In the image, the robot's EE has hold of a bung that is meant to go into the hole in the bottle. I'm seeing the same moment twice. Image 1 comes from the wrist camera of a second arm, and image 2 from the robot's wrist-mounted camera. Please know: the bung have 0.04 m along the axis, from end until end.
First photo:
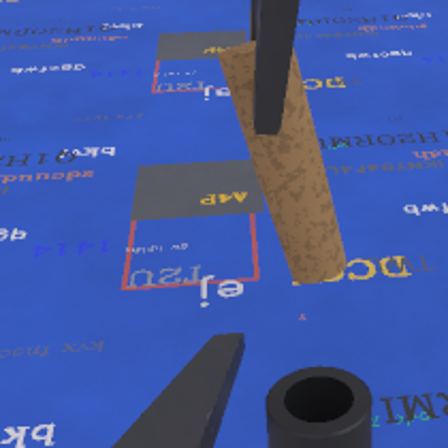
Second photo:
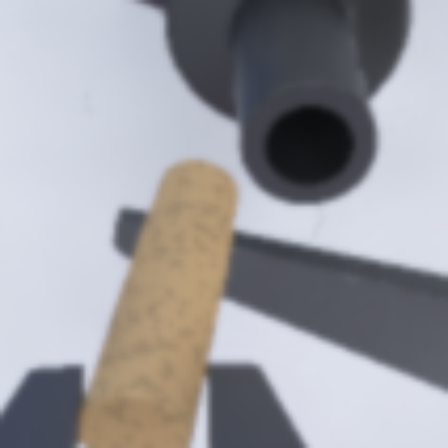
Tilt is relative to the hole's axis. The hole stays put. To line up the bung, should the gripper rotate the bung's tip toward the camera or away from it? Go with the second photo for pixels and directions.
Rotate the tip 12° away from the camera.
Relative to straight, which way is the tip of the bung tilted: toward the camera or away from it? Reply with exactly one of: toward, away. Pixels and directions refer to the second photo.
toward
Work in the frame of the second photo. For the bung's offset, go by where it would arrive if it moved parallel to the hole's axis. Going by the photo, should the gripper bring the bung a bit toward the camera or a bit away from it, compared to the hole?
A bit away from the camera, 3.3 mm.
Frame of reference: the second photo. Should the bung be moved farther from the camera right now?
Yes
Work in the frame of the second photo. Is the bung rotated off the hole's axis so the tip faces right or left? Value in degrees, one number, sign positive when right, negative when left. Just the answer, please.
12
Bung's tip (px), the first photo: (320, 270)
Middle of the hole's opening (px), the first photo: (318, 398)
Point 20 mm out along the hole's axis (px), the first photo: (316, 302)
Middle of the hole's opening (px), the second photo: (309, 145)
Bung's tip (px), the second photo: (199, 190)
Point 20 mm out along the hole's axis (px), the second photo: (321, 216)
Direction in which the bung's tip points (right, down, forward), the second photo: [0.18, -0.63, 0.75]
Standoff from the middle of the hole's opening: 0.0165 m
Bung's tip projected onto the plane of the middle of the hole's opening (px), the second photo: (197, 134)
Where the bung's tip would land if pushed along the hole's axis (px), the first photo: (322, 345)
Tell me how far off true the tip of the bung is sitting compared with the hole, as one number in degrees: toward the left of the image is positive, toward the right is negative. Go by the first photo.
-13°
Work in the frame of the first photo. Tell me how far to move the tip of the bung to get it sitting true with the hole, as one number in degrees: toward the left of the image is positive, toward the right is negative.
13°
